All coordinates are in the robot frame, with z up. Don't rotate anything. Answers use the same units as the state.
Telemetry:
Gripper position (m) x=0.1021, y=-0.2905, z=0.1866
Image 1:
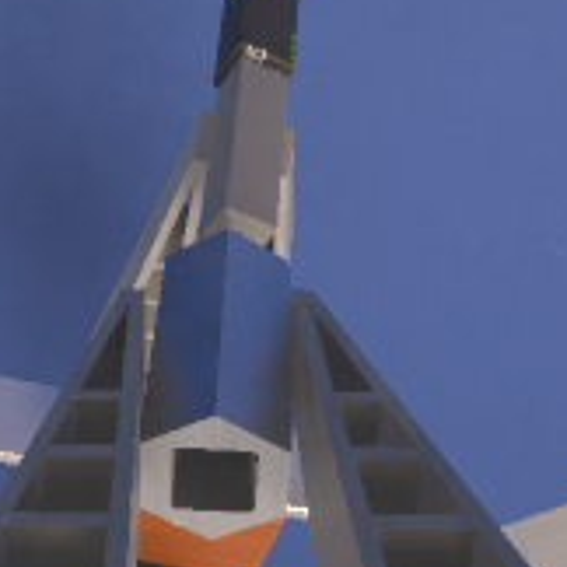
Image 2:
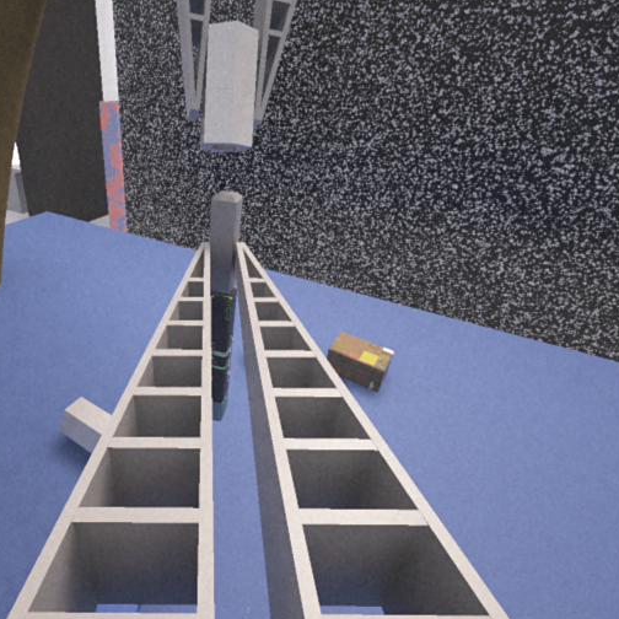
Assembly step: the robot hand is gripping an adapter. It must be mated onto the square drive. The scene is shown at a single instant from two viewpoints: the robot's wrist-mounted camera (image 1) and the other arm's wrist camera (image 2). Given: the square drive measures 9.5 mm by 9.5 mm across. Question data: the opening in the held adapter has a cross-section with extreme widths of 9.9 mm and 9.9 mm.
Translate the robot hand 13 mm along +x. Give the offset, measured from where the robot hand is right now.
x=0.0130, y=0.0000, z=0.0000
